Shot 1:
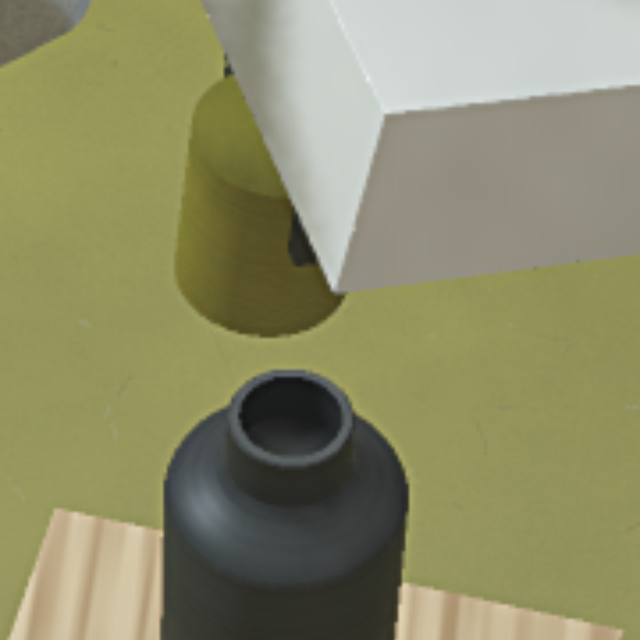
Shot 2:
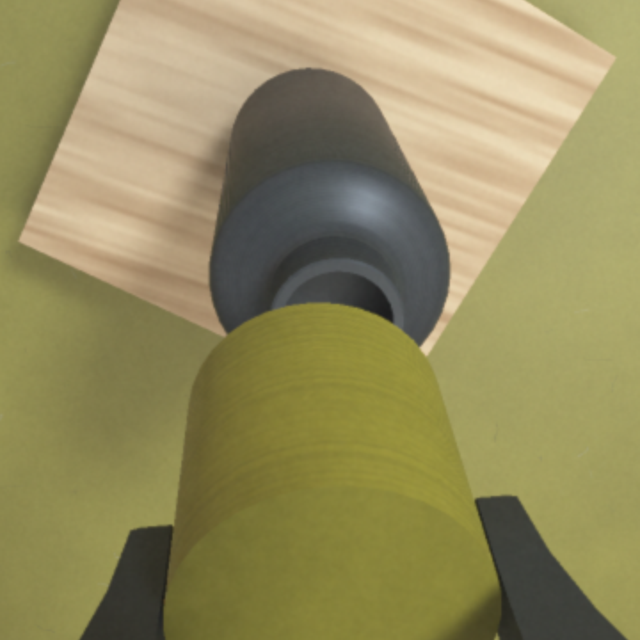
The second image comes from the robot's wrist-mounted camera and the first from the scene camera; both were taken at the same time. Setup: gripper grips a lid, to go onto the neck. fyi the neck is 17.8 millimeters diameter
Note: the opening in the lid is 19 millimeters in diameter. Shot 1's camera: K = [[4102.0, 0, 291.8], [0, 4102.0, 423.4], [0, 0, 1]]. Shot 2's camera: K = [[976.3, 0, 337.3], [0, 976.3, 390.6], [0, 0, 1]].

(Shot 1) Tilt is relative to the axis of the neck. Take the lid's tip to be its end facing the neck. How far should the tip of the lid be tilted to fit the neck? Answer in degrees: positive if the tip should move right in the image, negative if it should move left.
+4°
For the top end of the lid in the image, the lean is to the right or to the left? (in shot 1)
right
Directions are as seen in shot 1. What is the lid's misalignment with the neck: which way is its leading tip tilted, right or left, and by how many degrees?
Left, 4 degrees
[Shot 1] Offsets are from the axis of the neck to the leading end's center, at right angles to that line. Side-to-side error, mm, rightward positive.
-5.1 mm
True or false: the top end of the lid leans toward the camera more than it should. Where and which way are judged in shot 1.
False
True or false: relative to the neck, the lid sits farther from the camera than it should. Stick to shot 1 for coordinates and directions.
False
